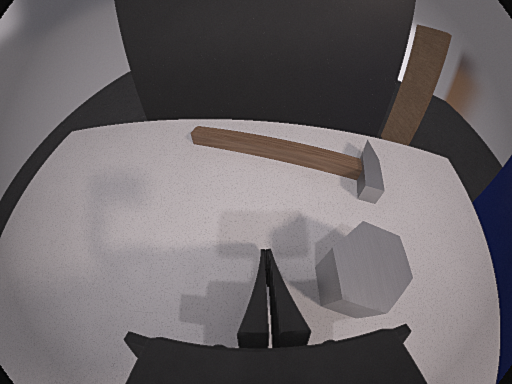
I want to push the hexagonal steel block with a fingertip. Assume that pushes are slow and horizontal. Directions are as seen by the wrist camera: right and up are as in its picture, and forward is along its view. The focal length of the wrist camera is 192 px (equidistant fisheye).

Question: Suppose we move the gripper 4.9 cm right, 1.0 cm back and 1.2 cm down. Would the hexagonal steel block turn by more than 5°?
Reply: No

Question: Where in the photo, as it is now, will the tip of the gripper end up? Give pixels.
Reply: (333, 273)

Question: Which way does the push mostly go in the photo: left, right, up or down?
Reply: right

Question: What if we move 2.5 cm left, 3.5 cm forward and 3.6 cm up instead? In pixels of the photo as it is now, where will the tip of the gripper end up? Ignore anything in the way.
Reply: (236, 205)
